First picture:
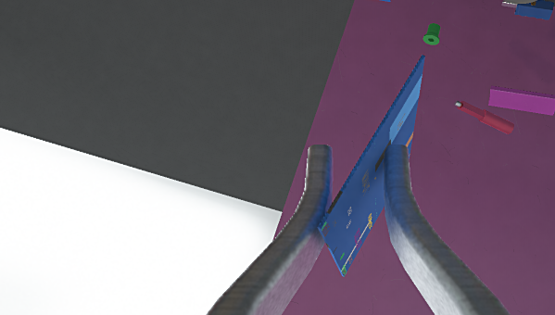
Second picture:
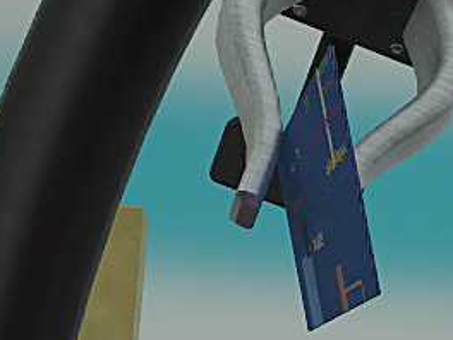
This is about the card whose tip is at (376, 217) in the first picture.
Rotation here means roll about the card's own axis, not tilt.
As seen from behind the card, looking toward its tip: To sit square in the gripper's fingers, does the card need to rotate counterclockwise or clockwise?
Counterclockwise

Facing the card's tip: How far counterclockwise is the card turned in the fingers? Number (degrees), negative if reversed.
30
